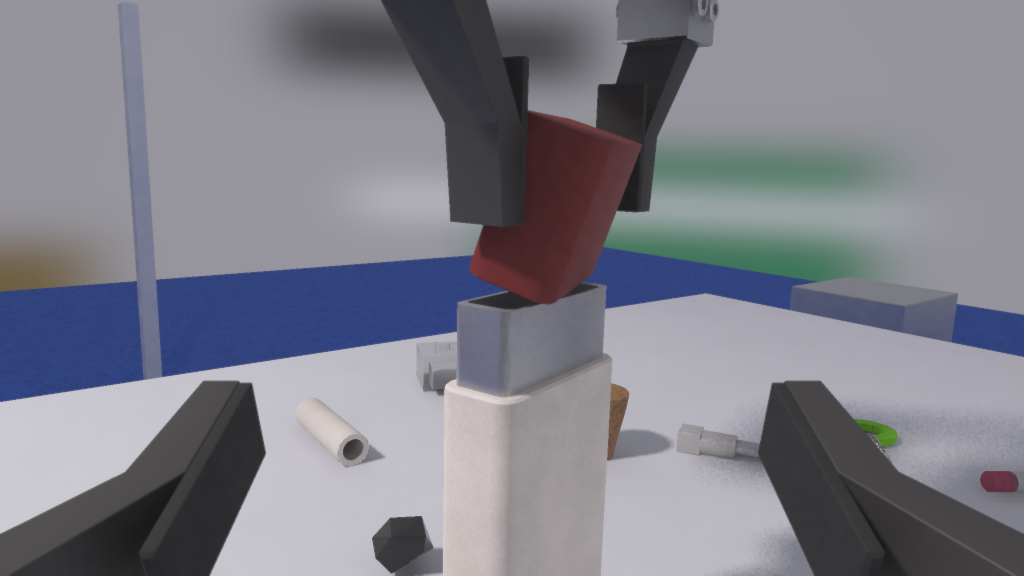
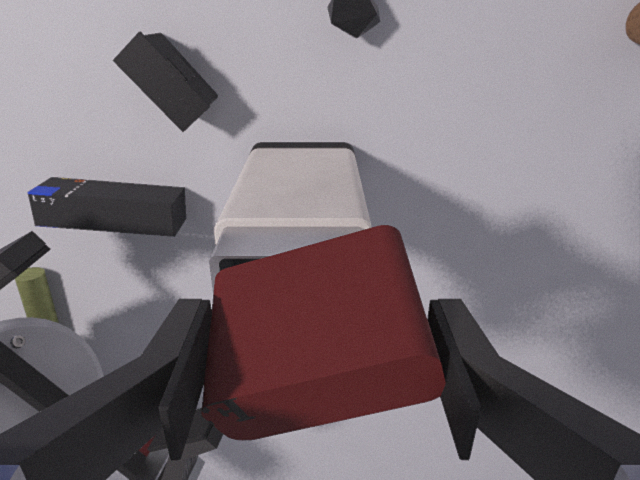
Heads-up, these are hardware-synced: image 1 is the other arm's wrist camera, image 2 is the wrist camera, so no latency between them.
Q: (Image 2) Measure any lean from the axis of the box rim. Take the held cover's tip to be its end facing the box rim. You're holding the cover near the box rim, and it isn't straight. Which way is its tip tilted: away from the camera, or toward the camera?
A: toward

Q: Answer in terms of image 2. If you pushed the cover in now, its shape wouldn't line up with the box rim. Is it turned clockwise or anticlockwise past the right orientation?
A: It's turned anticlockwise past it.

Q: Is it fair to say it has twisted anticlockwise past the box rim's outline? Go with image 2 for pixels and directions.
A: Yes

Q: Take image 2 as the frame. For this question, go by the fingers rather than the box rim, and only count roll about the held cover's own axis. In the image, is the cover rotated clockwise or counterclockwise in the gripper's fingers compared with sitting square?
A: counterclockwise

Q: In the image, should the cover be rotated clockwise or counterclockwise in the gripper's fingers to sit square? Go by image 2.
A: clockwise

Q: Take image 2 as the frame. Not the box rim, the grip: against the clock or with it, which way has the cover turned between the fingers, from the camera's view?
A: against

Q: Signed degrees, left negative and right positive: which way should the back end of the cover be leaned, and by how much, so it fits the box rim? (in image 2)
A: -6.4°

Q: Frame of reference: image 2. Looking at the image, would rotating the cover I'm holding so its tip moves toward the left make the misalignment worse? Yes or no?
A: Yes

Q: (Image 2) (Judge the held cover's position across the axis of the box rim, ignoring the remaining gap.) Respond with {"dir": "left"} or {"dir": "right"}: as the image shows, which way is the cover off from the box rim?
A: {"dir": "right"}

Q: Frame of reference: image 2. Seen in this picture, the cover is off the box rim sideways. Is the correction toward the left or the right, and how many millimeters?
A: Toward the left, 5.4 mm

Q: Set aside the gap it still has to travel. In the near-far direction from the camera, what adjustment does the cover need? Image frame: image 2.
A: Move it farther from the camera.

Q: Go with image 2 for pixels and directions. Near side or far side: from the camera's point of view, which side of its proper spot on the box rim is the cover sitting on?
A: Near side
